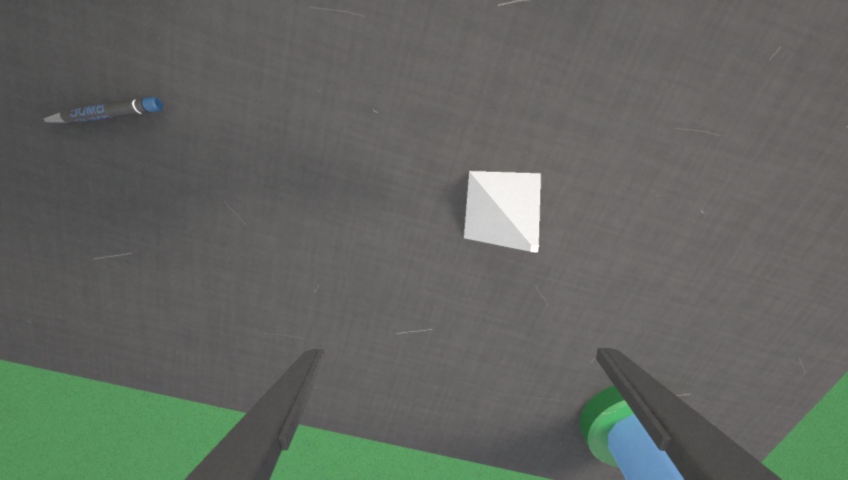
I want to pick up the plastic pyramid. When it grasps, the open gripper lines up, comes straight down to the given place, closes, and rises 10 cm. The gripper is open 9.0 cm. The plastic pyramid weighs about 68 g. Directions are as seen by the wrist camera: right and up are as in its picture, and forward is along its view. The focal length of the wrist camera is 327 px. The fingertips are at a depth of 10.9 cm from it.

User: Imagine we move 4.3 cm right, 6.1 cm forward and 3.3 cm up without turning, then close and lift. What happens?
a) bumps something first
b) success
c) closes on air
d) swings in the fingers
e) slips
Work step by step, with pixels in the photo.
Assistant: Open fingertips: (443, 249) and (617, 248)
Their height above the table: 7.8 cm
Way in: clear.
The fingers overlap it by 0.4 cm from their tips.
Width at the pads: 0.4 cm
Once gripped, the pads press on it about 15° from head-on.
Weight: about 68 g
Center of mass: (507, 215), 0.1 cm horizontally from the middle of where it's gripped
The pads can hold that.
Answer: b
